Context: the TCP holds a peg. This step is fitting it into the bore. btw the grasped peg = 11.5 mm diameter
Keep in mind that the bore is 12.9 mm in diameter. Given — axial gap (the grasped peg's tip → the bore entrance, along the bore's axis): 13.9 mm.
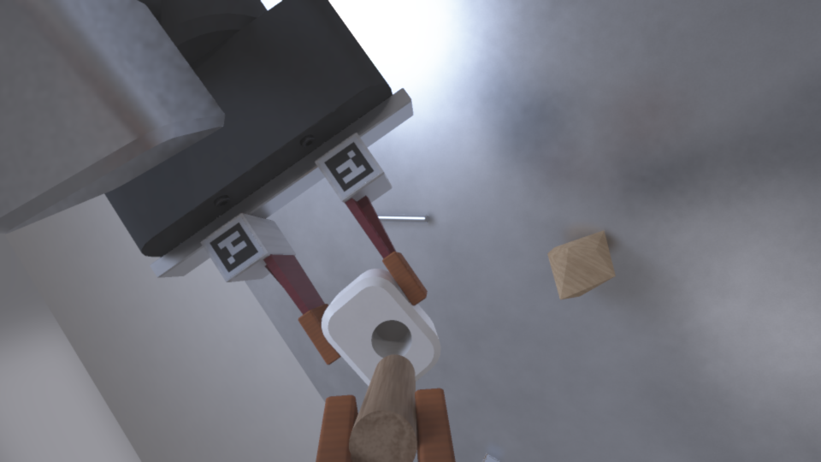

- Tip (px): (394, 375)
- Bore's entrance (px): (391, 339)
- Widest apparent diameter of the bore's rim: 41 px
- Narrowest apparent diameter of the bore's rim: 39 px
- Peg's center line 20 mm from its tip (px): (390, 401)
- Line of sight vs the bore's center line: 20°
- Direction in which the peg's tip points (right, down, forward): [-0.01, 0.07, 1.00]
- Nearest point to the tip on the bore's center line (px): (391, 357)
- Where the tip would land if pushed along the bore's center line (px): (394, 355)

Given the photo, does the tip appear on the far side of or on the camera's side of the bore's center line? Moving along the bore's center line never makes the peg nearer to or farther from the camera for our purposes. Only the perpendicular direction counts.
Far side

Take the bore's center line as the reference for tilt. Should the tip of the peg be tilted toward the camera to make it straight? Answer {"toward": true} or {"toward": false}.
{"toward": true}

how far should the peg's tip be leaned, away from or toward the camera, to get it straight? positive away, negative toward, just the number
-9°
